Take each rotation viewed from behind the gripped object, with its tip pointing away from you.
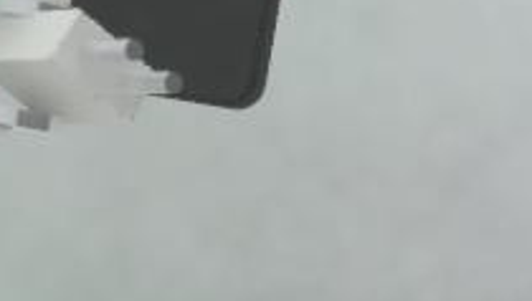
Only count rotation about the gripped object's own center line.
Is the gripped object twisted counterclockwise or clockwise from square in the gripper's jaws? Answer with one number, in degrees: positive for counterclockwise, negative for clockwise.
25
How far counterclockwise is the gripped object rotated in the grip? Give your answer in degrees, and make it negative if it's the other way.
25
